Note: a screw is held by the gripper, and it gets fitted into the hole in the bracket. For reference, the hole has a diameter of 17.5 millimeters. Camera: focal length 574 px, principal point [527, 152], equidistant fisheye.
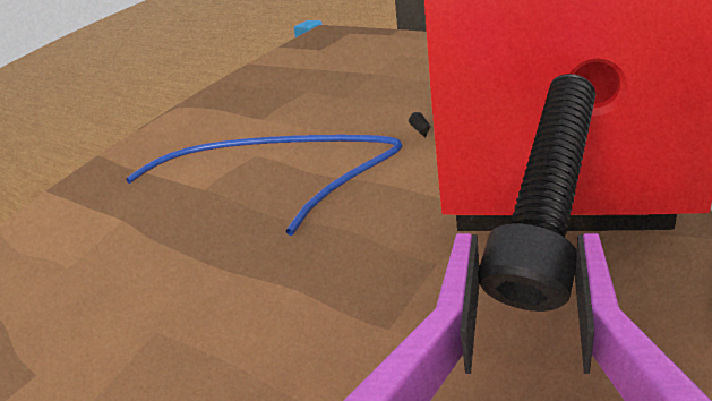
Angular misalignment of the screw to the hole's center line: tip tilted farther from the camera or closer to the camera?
closer

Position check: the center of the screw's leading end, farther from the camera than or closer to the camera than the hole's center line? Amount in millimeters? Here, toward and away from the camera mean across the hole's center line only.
4.8 mm closer

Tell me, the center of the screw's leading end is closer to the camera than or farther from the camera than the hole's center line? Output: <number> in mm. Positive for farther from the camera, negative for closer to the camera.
-4.8

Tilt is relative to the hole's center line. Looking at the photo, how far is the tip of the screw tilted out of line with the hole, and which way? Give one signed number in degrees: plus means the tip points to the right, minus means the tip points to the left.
18.1°

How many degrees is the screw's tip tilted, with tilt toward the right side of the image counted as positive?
18.1°

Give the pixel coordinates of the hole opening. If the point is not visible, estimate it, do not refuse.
[596, 87]

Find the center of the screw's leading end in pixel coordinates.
[572, 89]

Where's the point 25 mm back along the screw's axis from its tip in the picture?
[558, 148]

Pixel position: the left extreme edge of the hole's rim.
[571, 93]

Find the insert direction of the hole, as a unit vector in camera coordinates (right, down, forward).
[0.00, -0.50, 0.87]

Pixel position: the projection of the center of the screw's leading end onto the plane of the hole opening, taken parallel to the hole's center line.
[571, 79]
